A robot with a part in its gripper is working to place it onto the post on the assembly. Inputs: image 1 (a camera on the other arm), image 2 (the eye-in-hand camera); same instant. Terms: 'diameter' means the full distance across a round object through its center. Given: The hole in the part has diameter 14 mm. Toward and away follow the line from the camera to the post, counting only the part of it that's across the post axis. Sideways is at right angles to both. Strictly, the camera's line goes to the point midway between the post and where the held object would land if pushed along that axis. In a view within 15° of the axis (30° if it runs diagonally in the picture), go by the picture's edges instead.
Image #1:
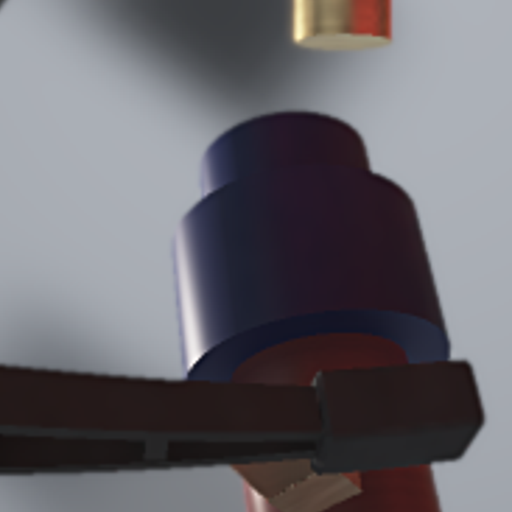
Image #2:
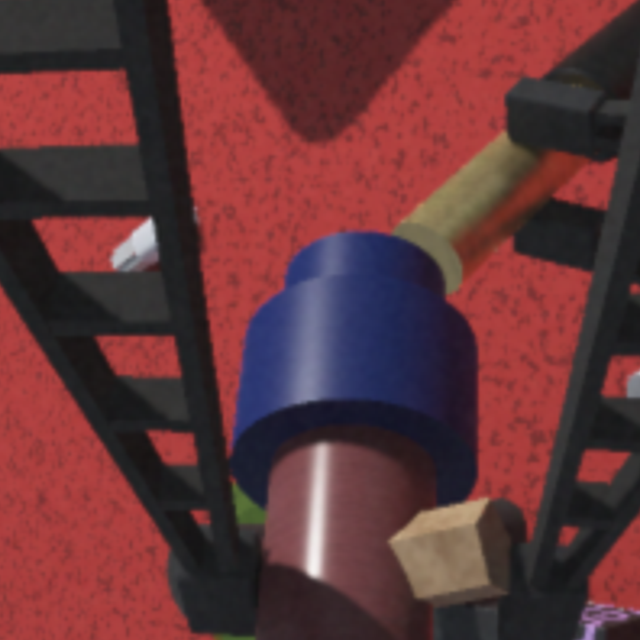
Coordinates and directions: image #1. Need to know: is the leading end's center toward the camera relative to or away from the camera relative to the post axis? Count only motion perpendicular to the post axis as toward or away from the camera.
toward
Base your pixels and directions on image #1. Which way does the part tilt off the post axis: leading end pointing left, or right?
left
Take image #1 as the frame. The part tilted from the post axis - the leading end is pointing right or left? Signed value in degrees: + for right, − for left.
-9
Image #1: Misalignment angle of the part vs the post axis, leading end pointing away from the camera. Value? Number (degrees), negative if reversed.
33
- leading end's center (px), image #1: [283, 162]
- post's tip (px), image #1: [343, 42]
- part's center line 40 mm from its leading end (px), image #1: [332, 450]
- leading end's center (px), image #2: [365, 284]
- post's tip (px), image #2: [426, 258]
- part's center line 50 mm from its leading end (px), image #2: [345, 614]
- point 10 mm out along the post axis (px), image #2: [385, 297]
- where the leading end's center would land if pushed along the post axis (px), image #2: [433, 221]
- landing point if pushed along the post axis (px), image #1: [284, 39]
